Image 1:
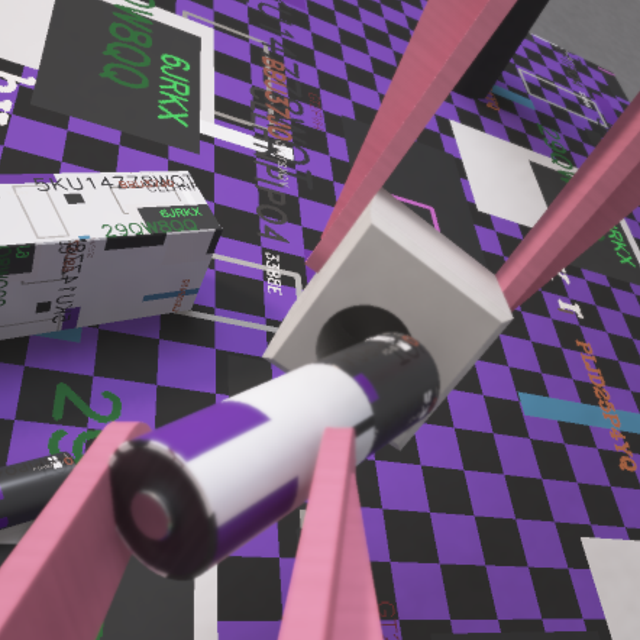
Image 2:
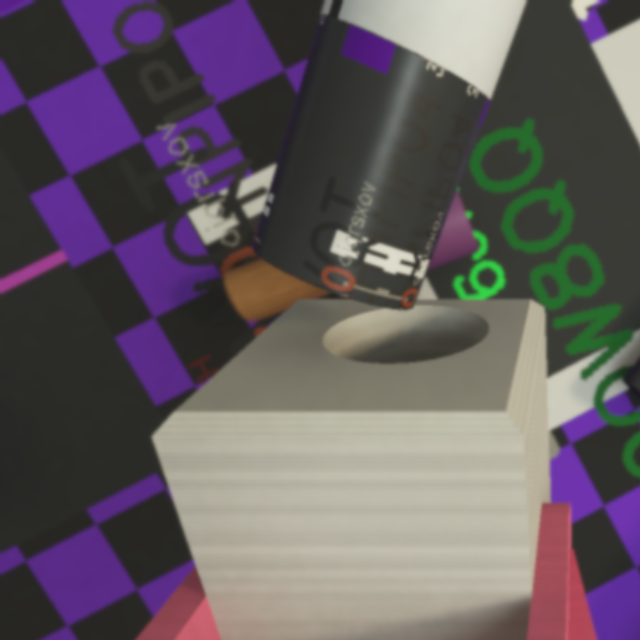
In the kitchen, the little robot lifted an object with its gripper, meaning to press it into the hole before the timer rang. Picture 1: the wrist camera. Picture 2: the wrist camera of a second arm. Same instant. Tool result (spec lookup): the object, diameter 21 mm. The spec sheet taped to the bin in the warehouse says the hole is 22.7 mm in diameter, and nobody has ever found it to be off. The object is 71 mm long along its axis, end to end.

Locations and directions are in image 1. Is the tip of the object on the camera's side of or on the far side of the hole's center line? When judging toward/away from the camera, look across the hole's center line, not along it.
Far side

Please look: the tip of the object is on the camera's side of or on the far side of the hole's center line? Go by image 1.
Far side

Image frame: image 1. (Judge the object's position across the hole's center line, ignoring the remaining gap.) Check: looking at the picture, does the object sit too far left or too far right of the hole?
Too far right
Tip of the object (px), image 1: [397, 378]
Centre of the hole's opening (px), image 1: [365, 352]
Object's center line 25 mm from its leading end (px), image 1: [336, 412]
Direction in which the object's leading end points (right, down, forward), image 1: [0.46, -0.27, 0.85]
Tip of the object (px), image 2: [336, 279]
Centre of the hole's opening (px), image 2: [407, 331]
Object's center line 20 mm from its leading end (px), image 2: [386, 129]
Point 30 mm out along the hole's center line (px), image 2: [376, 94]
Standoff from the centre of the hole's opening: 0.81 cm
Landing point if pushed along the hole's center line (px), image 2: [346, 337]
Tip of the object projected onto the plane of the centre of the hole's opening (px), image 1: [398, 365]

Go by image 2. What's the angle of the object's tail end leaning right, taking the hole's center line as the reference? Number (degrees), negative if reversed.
+26.4

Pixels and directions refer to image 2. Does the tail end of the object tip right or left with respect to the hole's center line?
Right
